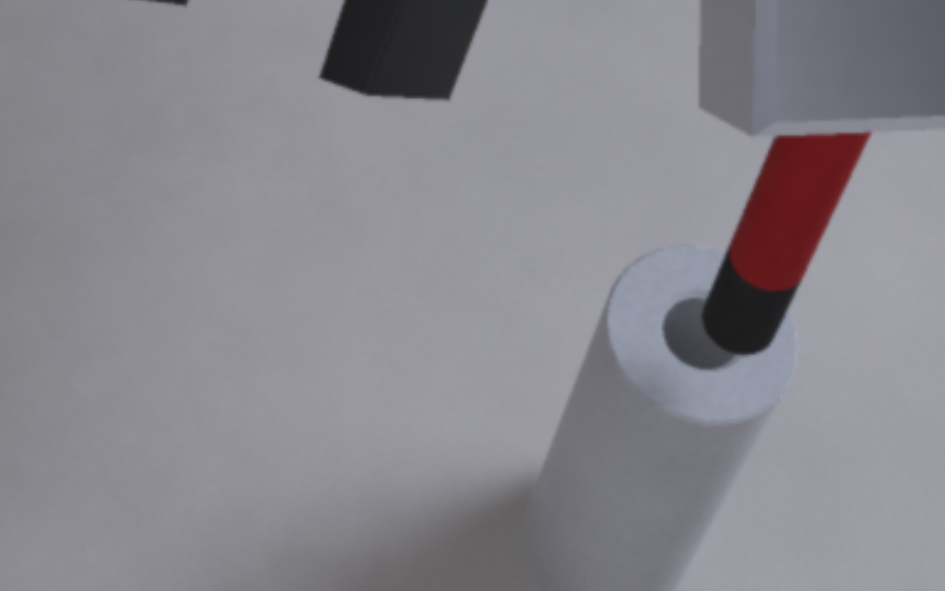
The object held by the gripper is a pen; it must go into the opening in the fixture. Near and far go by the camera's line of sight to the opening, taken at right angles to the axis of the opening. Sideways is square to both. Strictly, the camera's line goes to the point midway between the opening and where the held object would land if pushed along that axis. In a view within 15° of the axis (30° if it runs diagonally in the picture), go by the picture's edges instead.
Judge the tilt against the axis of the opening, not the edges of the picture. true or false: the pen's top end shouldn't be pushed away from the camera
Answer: true

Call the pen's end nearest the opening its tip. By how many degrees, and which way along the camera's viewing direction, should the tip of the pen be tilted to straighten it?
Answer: 1.9° away from the camera

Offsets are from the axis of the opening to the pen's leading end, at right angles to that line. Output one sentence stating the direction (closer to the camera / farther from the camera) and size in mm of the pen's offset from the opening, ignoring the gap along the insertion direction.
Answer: The pen is 5 mm closer to the camera.

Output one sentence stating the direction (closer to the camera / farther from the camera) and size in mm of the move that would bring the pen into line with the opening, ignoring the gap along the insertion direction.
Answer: Move it 5 mm farther from the camera.
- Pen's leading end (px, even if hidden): (736, 326)
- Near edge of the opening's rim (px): (687, 361)
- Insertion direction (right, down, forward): [-0.22, 0.69, 0.69]
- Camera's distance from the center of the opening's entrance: 21.9 cm
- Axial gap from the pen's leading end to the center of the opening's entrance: 11 mm
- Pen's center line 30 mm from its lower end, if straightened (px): (814, 168)
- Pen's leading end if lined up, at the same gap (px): (725, 281)
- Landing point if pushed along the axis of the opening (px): (713, 374)
